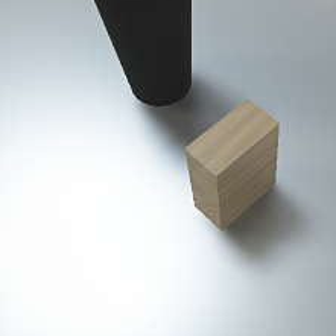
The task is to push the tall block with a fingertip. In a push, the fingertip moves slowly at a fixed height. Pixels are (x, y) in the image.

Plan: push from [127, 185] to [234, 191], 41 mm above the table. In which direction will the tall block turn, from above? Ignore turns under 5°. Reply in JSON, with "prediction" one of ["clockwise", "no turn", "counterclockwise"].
{"prediction": "counterclockwise"}
